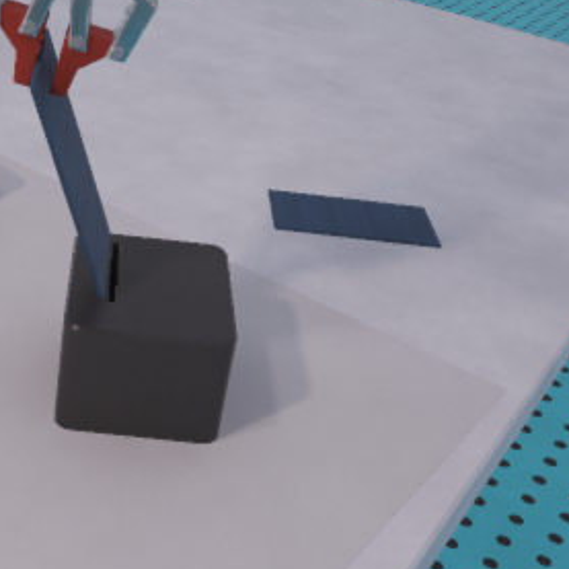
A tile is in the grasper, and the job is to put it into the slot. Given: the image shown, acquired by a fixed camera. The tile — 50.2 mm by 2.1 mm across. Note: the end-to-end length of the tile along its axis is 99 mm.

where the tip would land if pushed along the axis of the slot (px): (103, 273)
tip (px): (104, 264)
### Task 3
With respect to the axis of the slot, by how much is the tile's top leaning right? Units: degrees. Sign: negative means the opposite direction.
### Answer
-19.8
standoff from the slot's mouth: 4.9 mm
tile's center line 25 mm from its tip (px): (89, 216)
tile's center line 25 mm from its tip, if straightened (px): (110, 212)
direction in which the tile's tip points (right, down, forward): [0.25, 0.78, 0.58]
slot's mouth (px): (114, 270)
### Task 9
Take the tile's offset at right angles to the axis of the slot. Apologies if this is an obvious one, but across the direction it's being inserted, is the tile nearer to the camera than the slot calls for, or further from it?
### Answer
nearer
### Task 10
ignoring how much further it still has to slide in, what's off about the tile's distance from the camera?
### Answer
it's too close
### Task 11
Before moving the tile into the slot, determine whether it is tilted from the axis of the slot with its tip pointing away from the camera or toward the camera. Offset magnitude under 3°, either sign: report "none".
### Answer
away
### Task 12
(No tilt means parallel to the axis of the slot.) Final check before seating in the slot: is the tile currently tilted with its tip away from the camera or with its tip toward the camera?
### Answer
It is tilted with its tip 6.9° away from the camera.
